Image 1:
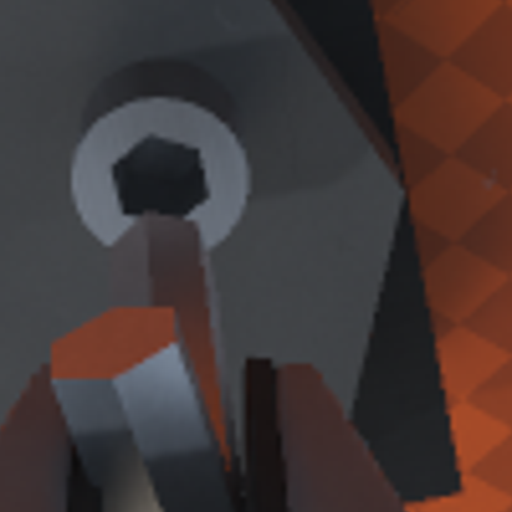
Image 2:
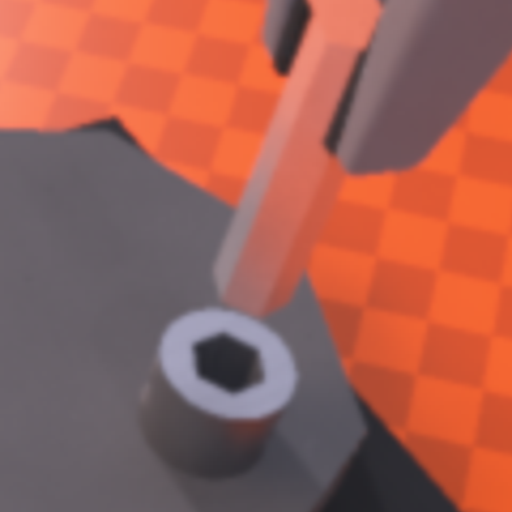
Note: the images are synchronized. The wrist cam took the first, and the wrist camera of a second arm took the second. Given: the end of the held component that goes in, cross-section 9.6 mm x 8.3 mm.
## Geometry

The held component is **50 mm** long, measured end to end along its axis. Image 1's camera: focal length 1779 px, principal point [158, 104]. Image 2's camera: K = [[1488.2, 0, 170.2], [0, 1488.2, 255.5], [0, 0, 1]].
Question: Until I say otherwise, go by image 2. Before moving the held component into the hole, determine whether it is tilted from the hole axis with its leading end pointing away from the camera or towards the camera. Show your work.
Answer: Leading end at [249, 289]
30 mm back along its center line: [329, 102]
If it were straight, that would be at [328, 93]
The difference has a component of 8.1 px towards the camera
At about 5.8 px/mm, that's 8.1 / 5.8 = 1.4 mm
Its rear end leans asin(1.4 / 30) = 3° that way, so its leading end points away from the camera
Answer: Away
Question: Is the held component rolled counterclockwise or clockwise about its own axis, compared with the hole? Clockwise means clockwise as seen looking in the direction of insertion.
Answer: Counterclockwise
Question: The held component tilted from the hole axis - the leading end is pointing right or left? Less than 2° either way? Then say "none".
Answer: none
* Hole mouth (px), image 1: [160, 181]
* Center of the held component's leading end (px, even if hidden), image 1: [161, 254]
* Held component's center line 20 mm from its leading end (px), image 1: [169, 361]
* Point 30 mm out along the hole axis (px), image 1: [155, 317]
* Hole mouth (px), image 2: [228, 362]
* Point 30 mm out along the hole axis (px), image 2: [299, 188]
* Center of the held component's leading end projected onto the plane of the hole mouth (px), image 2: [218, 366]
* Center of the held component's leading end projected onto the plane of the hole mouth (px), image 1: [162, 195]
